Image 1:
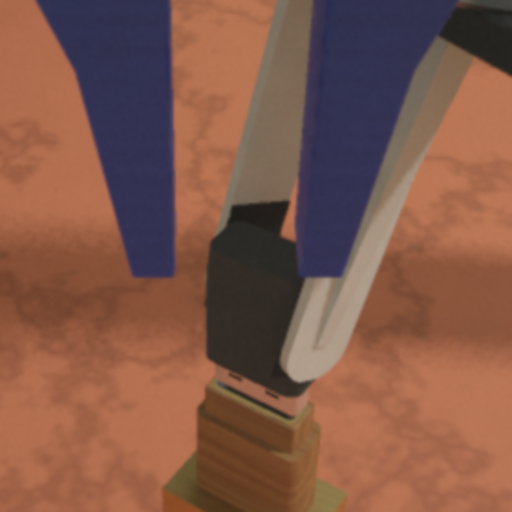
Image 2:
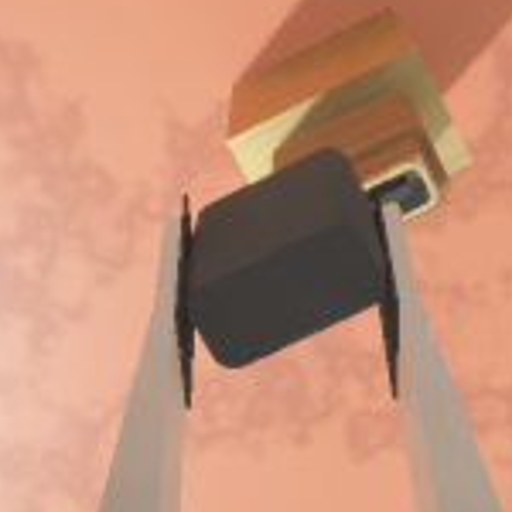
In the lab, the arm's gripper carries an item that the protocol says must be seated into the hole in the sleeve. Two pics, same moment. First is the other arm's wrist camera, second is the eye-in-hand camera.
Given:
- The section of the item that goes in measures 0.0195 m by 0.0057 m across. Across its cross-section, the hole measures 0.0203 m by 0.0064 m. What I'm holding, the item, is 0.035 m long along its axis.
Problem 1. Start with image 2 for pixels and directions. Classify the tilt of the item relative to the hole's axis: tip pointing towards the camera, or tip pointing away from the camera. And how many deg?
0 degrees
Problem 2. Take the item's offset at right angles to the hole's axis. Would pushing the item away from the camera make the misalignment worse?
No
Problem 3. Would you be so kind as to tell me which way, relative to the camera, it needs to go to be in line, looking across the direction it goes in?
Away from the camera
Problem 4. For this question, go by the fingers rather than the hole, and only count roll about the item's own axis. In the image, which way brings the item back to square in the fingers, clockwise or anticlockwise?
clockwise
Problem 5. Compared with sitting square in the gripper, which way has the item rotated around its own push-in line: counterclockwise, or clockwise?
It has rotated counterclockwise, by 24 degrees.
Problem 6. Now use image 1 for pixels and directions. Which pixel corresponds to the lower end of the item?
(260, 389)
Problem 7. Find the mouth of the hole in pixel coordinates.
(259, 394)
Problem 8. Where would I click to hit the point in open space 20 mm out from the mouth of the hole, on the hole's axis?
(262, 328)
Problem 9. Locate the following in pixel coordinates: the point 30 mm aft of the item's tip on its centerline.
(266, 274)
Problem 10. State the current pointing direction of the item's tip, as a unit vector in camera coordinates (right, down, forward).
[-0.01, 0.81, 0.59]
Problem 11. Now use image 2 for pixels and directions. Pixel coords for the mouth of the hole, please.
(365, 211)
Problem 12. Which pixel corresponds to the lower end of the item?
(281, 194)
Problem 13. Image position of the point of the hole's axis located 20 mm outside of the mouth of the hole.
(378, 259)
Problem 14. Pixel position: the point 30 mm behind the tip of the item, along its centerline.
(285, 279)
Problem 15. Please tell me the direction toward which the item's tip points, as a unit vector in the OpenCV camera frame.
[-0.02, -0.30, 0.95]
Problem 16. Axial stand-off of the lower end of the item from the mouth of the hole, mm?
17.8 mm
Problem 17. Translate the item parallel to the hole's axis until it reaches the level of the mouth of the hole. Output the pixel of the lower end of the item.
(279, 158)
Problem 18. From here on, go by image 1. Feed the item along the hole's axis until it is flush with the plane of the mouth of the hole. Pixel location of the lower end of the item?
(257, 449)
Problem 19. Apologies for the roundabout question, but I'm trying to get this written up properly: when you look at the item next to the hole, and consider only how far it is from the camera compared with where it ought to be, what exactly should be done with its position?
Move it farther from the camera
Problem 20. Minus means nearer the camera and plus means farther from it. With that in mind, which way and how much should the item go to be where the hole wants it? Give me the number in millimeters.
+15.9 mm
